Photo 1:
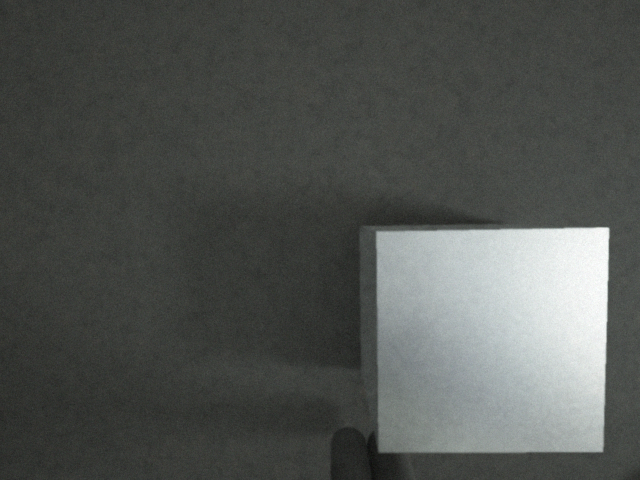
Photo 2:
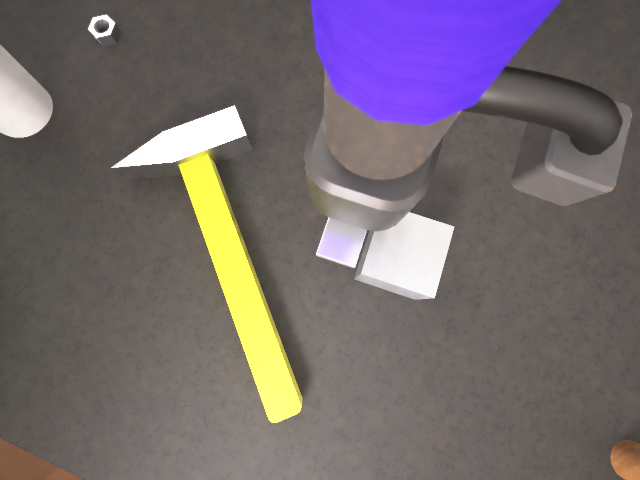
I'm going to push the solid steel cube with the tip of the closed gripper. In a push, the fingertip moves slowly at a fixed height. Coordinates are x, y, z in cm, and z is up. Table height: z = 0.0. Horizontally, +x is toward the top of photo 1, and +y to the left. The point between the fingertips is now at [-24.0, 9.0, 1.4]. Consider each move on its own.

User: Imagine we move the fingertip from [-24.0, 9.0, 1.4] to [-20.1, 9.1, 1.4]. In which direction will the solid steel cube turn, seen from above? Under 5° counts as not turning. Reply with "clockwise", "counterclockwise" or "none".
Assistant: clockwise

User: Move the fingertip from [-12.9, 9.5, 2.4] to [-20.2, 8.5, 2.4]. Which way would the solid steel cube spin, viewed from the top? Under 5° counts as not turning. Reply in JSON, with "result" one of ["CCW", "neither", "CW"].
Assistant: {"result": "CCW"}

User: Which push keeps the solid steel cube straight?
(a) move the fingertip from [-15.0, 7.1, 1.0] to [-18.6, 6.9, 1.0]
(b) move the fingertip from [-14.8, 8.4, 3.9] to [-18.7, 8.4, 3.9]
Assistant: (a)

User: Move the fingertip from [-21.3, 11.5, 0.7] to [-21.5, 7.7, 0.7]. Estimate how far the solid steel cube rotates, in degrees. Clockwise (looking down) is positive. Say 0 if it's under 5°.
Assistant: -29

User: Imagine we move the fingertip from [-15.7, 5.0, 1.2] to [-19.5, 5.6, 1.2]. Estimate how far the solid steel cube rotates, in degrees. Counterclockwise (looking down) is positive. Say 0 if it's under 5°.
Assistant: -17

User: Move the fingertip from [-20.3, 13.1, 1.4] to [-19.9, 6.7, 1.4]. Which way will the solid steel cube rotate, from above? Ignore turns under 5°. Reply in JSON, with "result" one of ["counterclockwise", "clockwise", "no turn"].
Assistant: {"result": "no turn"}
